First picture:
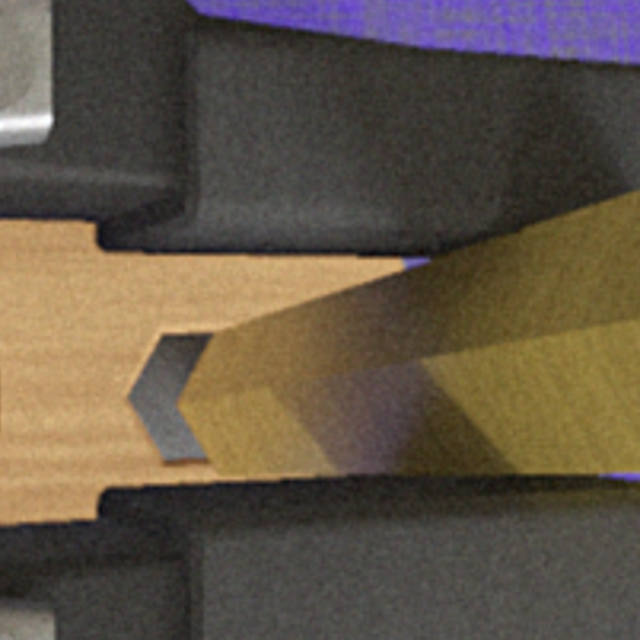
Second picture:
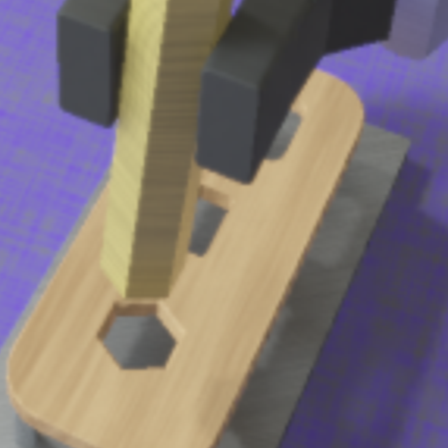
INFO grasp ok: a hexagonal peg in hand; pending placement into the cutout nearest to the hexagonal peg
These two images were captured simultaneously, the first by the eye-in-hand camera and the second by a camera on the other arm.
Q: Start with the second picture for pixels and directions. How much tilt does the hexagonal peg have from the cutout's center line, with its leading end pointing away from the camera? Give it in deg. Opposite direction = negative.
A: 0.3
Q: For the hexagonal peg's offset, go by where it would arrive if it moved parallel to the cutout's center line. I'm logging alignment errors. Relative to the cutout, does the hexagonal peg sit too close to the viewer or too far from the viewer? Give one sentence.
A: It sits too far from the viewer.
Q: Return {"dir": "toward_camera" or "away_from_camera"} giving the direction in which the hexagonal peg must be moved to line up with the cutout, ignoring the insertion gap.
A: {"dir": "toward_camera"}
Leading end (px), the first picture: (258, 402)
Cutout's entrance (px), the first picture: (202, 394)
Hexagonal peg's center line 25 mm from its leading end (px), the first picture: (341, 389)
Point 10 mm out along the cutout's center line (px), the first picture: (227, 394)
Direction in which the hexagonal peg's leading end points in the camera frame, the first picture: [-0.43, 0.09, 0.90]
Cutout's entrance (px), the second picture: (141, 334)
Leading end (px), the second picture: (142, 265)
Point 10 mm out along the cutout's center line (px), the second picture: (143, 306)
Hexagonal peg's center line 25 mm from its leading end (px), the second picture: (154, 187)
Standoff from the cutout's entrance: 22.7 mm
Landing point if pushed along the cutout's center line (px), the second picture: (138, 330)
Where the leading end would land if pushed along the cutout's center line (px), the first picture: (198, 402)
